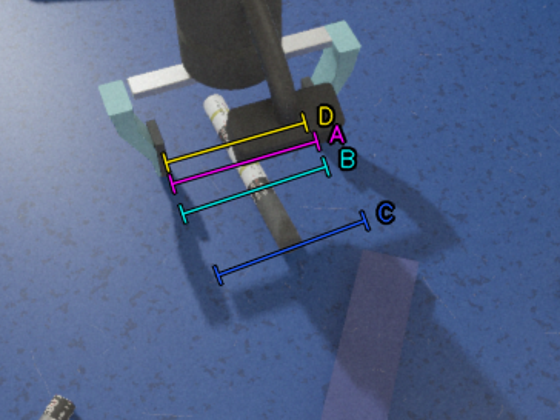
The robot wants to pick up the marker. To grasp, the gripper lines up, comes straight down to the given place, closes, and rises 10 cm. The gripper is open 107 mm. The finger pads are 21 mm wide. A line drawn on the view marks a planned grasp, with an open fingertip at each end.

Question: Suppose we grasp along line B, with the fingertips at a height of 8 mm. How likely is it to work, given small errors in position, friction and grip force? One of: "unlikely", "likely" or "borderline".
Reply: likely
